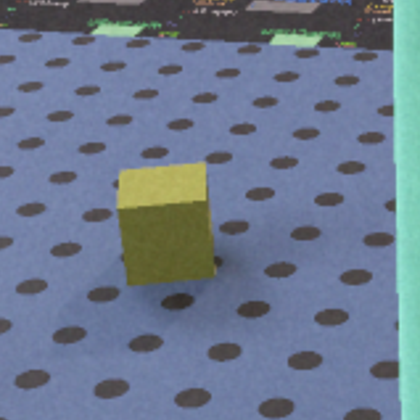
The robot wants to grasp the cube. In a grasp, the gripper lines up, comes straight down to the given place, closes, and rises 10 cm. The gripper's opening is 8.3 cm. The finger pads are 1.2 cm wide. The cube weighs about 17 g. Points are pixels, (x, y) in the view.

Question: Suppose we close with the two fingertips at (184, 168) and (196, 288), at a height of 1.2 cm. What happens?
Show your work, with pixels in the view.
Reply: Way in: clear.
The fingers overlap it by 1.5 cm from their tips.
Width at the pads: 2.6 cm
Once gripped, the pads press on it head-on.
Weight: about 17 g
Center of mass: (166, 223), 0.9 cm horizontally from the middle of where it's gripped
The pads can hold that.
Answer: It's held firmly, and lifts cleanly.
